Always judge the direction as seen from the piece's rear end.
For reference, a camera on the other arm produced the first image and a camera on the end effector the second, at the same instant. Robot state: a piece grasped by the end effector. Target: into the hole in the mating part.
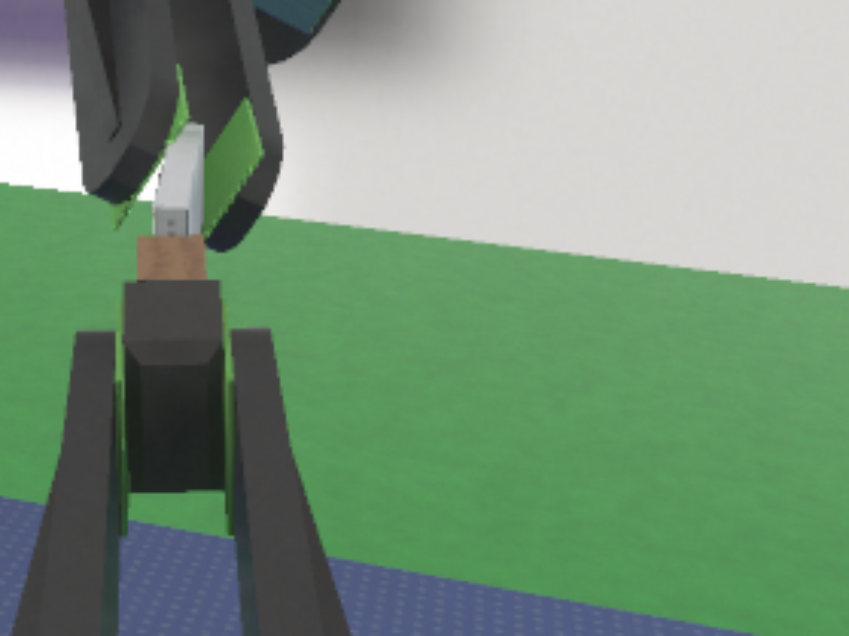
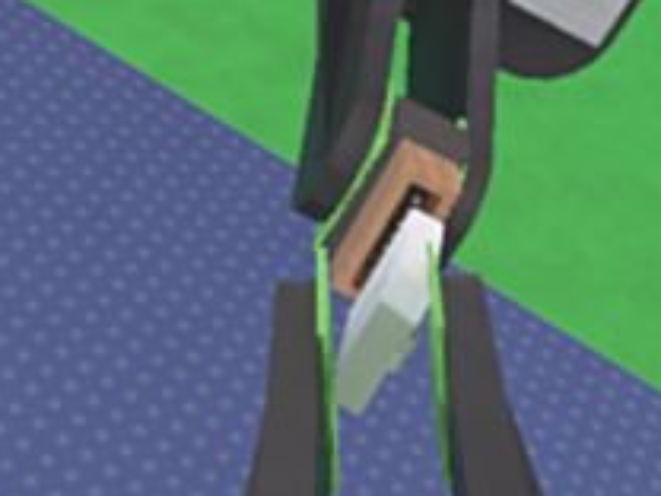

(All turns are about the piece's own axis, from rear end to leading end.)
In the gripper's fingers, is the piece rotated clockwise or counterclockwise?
clockwise
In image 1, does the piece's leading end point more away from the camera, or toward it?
toward
